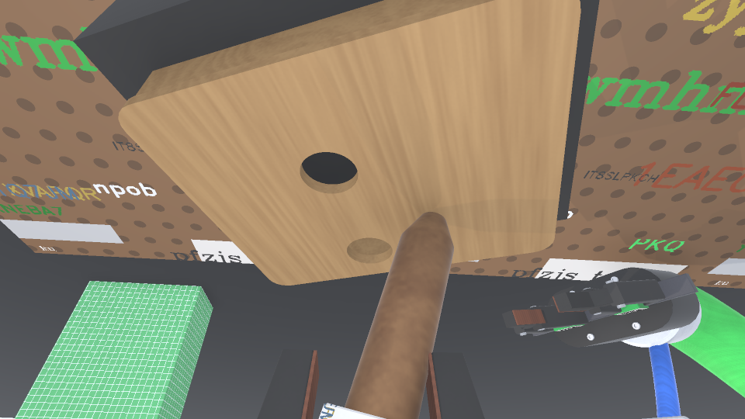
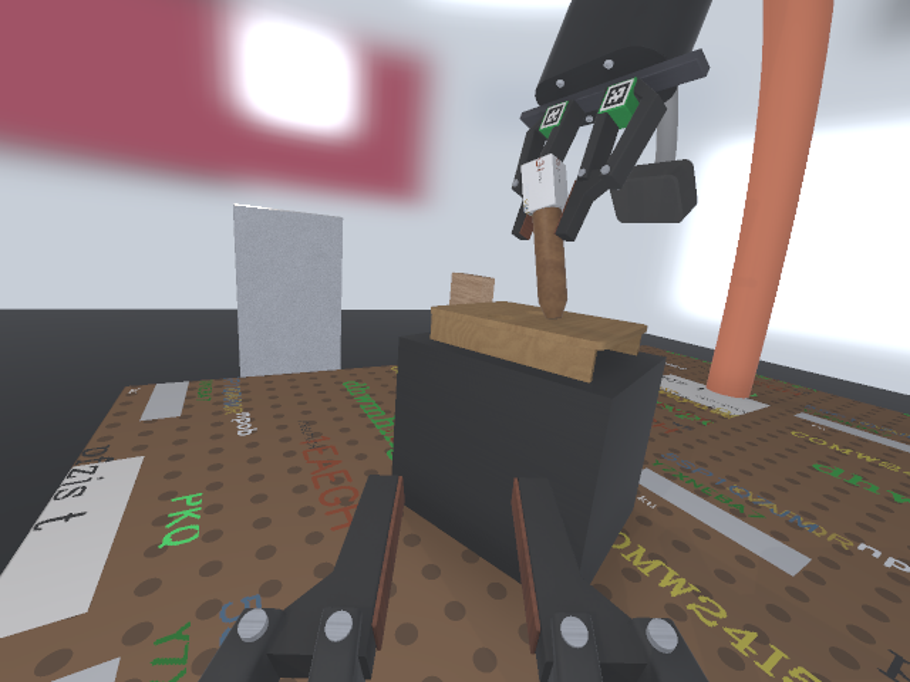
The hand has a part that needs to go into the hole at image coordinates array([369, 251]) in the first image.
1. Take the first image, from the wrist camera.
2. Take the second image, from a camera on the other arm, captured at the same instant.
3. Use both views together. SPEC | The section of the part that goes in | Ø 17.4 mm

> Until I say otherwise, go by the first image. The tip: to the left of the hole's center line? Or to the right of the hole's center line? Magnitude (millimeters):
right, 23.0 mm

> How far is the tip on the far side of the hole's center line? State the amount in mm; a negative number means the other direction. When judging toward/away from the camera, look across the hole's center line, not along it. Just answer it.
-20.8

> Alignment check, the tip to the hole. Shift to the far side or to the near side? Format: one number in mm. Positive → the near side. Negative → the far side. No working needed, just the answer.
-20.8

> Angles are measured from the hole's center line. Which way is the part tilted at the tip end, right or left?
Right

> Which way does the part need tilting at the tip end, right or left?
Left

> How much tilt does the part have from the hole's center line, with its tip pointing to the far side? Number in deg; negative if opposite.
2
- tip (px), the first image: [433, 220]
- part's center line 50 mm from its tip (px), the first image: [394, 365]
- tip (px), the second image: [553, 318]
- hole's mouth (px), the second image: [502, 317]
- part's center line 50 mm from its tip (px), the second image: [548, 236]
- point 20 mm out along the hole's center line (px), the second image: [505, 284]
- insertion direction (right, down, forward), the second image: [-0.09, 0.97, 0.22]
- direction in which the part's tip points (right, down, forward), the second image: [0.06, 1.00, -0.02]
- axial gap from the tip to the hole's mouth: 2.6 mm
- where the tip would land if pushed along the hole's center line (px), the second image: [553, 322]
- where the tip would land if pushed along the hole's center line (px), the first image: [432, 215]
